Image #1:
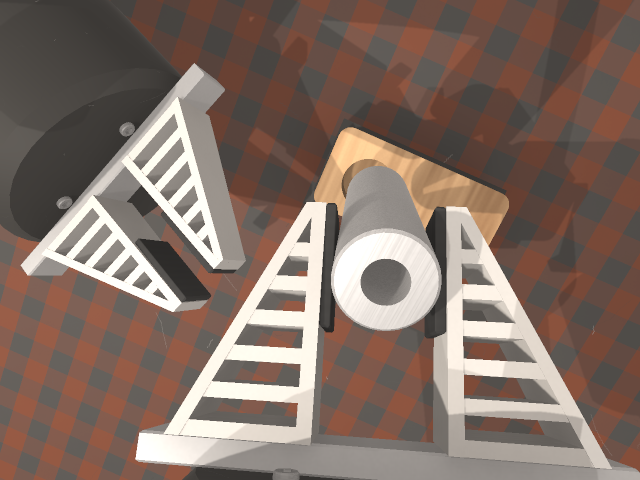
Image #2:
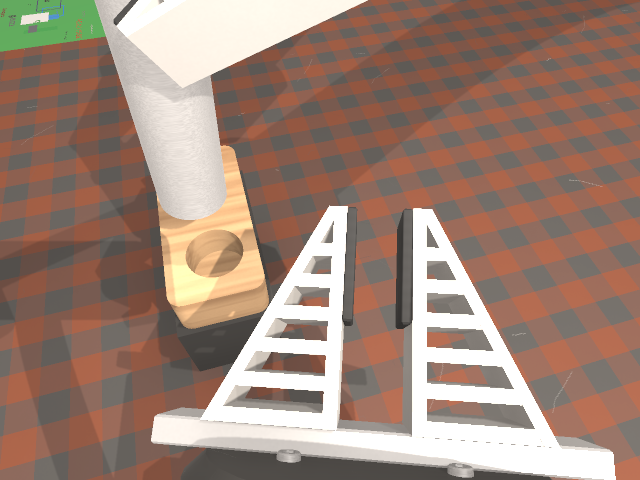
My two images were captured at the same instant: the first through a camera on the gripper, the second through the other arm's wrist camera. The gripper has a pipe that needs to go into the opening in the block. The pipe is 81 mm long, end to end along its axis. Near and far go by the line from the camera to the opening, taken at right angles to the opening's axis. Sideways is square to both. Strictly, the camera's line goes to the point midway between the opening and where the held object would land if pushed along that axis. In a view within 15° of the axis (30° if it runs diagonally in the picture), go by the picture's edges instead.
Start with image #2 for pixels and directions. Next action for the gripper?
Tilt the pipe's back end 4 deg left, pivoting on its leading end. Move the pipe 3.4 mm toward the camera. Then push it straight in.
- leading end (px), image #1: (377, 196)
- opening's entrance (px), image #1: (367, 185)
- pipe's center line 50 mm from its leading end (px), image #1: (381, 236)
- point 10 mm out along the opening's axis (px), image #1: (367, 188)
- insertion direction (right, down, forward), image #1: [0.10, -0.21, 0.97]
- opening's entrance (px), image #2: (214, 252)
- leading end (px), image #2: (193, 194)
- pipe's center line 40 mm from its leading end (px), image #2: (168, 86)
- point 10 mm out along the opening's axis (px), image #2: (209, 237)
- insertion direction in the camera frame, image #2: [-0.01, 0.56, 0.83]
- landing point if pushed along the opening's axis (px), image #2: (211, 246)
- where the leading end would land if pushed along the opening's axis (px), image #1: (375, 186)
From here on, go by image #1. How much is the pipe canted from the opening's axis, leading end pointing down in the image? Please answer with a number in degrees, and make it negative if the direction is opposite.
-5
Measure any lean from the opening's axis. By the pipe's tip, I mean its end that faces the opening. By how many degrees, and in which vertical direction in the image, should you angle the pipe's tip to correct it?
5° down
